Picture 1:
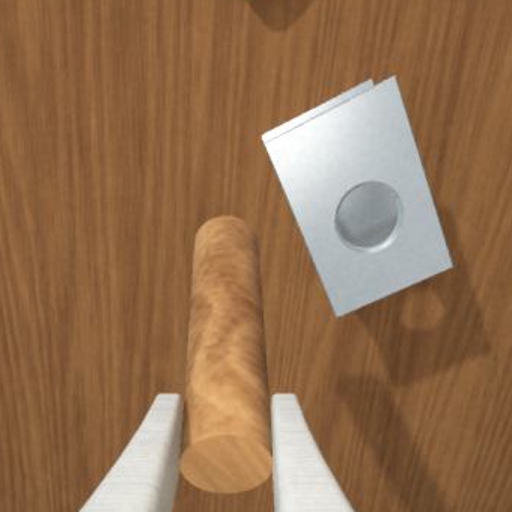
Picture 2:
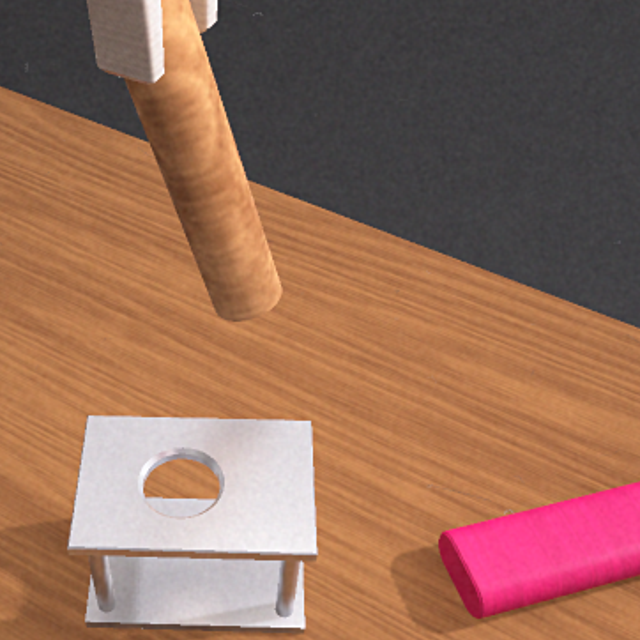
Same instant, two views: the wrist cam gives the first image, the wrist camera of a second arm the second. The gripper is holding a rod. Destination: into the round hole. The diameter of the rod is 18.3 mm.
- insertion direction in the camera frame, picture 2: [0.01, 0.62, 0.79]
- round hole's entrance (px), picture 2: x=181, y=482
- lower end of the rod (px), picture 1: x=226, y=245
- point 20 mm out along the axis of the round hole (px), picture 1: x=381, y=230
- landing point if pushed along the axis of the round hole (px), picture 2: x=245, y=362
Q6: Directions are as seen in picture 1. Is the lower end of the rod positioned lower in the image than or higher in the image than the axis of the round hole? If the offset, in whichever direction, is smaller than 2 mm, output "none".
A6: lower
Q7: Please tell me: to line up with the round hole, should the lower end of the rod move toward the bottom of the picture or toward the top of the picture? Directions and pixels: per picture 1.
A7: up
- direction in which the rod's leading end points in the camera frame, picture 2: [0.31, 0.68, 0.66]
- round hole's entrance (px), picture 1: x=369, y=218
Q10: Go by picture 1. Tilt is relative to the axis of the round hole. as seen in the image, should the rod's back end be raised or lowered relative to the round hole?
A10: it should be raised.
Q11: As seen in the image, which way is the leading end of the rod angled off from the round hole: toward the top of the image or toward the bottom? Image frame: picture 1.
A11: top
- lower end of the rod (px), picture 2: x=248, y=298
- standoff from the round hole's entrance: 24 mm
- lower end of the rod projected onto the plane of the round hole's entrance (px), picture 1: x=229, y=229
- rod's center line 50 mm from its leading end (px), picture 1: x=226, y=364
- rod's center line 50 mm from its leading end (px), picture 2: x=185, y=124
